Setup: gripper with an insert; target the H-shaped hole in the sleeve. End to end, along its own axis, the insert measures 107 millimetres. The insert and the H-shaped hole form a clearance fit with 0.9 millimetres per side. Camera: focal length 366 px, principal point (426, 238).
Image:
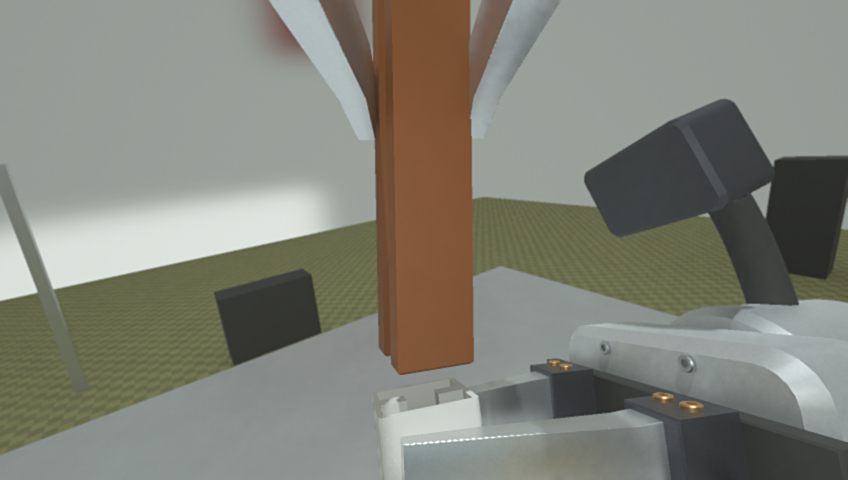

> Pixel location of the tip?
(423, 356)

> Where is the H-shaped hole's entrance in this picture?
(420, 394)

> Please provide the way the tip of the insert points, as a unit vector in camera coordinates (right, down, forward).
[0.01, 1.00, 0.04]

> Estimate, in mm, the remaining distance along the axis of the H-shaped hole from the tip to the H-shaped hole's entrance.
10.1 mm

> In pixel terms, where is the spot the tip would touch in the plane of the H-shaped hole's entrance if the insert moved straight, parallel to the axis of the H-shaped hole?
(428, 393)

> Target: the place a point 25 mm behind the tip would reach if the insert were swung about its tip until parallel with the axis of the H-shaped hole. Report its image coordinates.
(412, 270)

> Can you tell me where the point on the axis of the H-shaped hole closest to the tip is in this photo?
(416, 358)

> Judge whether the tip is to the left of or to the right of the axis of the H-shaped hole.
Right

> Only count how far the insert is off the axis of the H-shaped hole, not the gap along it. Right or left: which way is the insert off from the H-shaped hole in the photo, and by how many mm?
Right, 2.1 mm

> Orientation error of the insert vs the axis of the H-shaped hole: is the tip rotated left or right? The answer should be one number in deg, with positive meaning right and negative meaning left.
-6

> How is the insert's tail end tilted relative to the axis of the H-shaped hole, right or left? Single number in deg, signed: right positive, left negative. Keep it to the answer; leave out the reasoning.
6

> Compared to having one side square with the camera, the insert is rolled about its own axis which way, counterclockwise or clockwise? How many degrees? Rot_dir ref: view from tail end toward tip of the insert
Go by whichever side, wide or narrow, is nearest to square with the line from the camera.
20° counterclockwise

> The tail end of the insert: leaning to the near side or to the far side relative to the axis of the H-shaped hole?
Near side

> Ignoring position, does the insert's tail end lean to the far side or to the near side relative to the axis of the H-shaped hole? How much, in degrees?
10° to the near side

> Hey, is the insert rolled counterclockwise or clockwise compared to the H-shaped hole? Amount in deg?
8° counterclockwise

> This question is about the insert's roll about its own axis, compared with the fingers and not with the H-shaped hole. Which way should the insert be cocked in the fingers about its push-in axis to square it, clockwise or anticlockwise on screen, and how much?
clockwise, 21°

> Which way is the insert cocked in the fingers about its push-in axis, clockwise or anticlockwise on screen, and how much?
anticlockwise, 21°

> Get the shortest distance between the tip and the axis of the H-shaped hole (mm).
2.1
